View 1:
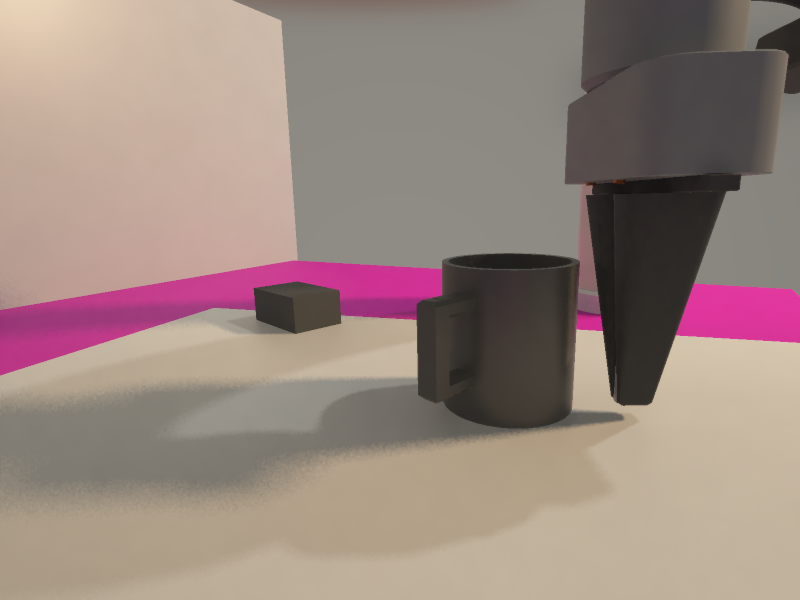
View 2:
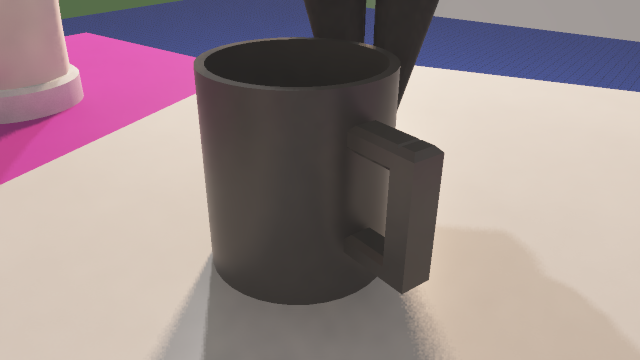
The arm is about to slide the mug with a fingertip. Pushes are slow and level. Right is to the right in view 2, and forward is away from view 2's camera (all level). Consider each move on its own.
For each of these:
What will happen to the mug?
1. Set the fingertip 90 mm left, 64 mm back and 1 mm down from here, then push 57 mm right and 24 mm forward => It slides, and turns clockwise by about 45° (seen from above).
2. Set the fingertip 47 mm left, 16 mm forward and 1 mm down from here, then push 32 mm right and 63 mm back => It slides, and turns clockwise by about 30° (seen from above).
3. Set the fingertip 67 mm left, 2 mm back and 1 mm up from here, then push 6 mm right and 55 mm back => It slides, and turns counterclockwise by about 35° (seen from above).
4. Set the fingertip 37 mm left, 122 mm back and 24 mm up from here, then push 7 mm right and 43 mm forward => It slides along with almost no turn.
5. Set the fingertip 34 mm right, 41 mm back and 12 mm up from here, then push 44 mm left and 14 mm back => It slides along with almost no turn.
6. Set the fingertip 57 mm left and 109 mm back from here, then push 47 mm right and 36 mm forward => It slides, and turns counterclockwise by about 40° (seen from above).
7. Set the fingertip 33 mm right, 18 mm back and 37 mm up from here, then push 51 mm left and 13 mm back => It slides, and turns counterclockwise by about 30° (seen from above).
